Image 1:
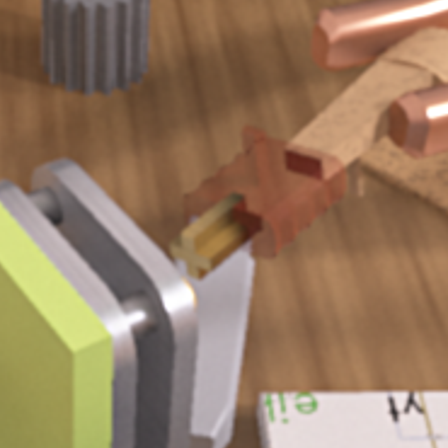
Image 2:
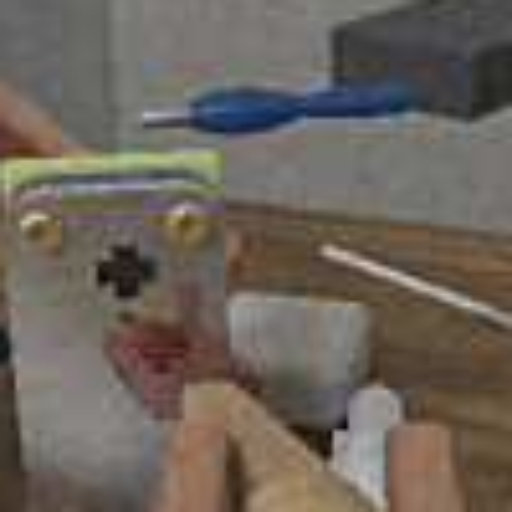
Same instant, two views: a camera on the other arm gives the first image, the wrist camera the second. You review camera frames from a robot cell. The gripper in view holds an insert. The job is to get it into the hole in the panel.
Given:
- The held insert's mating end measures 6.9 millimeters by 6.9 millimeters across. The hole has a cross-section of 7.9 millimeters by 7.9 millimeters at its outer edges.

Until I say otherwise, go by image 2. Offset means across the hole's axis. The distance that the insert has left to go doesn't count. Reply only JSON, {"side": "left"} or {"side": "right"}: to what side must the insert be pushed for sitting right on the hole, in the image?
{"side": "left"}

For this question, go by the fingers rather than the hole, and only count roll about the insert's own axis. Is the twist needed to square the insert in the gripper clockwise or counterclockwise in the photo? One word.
counterclockwise

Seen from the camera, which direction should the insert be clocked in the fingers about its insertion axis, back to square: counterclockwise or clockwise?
counterclockwise

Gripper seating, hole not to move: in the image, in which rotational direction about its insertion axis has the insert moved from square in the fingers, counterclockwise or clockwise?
Clockwise

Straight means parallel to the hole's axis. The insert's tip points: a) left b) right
a

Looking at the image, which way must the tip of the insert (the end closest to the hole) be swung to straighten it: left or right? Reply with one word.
right

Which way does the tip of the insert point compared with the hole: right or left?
Left

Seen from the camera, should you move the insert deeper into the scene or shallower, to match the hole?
Shallower

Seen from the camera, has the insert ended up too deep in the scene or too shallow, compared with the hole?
Too deep

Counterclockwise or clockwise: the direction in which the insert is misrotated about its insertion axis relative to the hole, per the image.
clockwise
